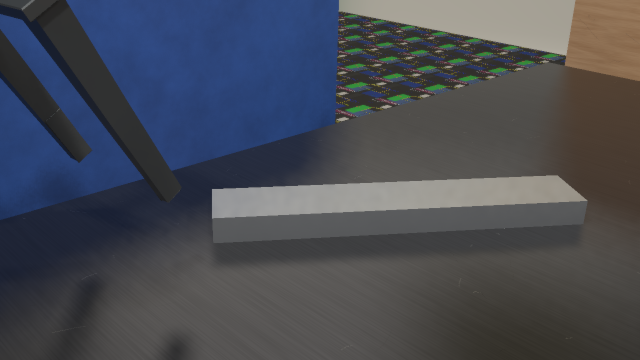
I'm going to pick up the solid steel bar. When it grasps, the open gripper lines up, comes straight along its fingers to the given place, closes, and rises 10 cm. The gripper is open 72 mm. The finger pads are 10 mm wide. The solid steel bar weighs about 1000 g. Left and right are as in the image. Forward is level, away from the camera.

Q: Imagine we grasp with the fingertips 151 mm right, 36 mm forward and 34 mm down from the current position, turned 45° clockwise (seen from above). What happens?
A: It's held firmly, and lifts cleanly.
